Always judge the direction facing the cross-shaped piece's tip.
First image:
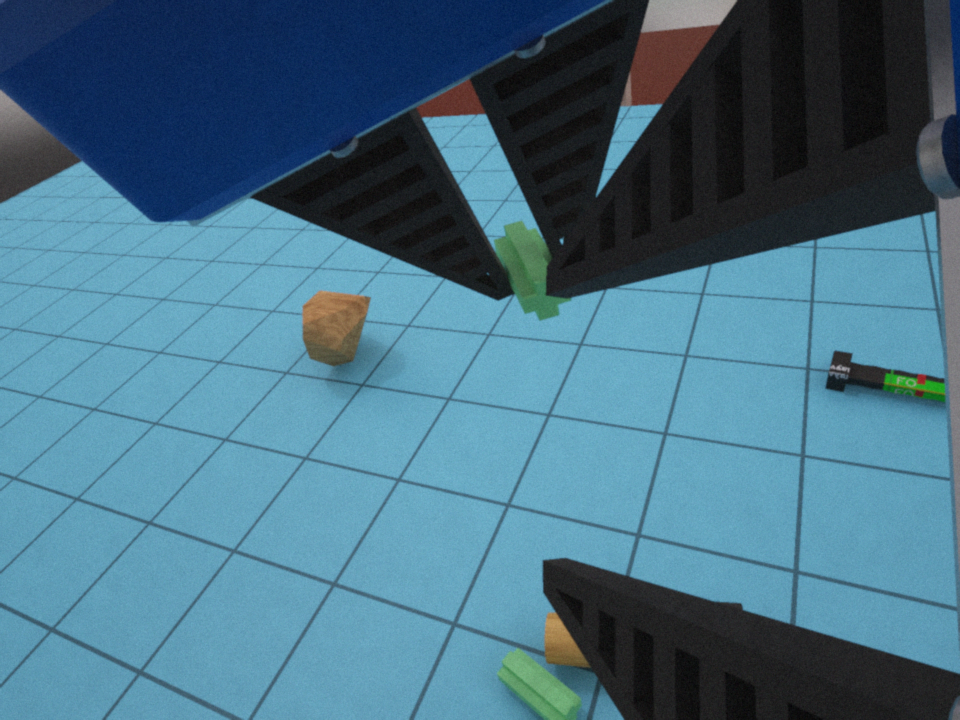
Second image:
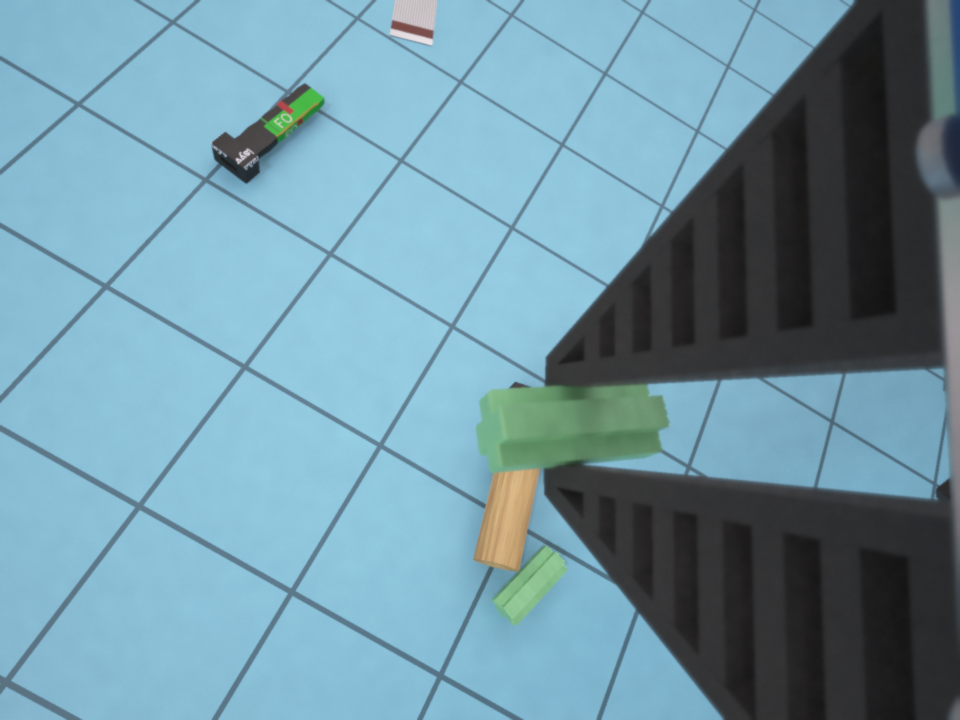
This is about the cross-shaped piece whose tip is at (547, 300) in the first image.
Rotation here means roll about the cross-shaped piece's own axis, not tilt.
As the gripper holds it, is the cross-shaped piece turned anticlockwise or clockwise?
Clockwise

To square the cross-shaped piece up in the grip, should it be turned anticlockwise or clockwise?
Anticlockwise
